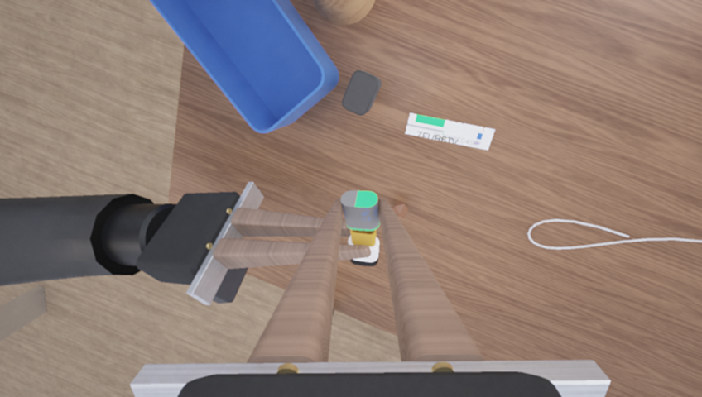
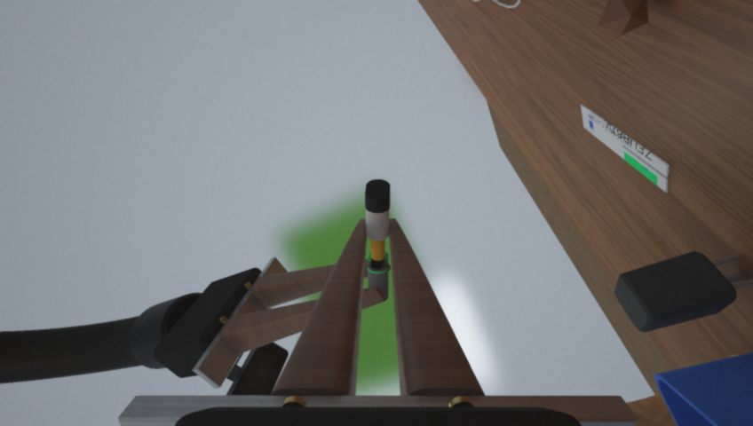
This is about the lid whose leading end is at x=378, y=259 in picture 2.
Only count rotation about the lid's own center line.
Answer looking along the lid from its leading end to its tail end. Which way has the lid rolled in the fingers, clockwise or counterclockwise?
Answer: Counterclockwise
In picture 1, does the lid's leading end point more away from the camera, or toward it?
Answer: Away
